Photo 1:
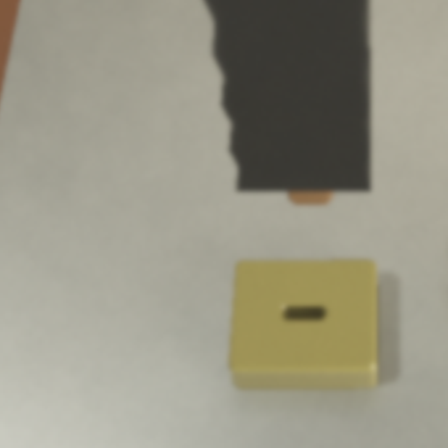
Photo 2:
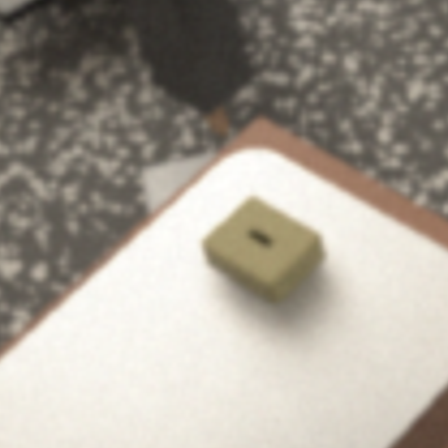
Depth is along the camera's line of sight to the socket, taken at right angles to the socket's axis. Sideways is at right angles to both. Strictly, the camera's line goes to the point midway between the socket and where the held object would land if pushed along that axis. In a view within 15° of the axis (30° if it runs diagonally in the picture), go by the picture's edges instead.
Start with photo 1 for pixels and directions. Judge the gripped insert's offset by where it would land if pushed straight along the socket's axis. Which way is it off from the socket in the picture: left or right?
Right

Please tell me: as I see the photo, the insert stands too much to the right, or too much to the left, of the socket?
Too much to the right

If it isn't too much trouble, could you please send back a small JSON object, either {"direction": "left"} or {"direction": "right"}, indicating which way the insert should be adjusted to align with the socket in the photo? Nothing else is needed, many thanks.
{"direction": "left"}
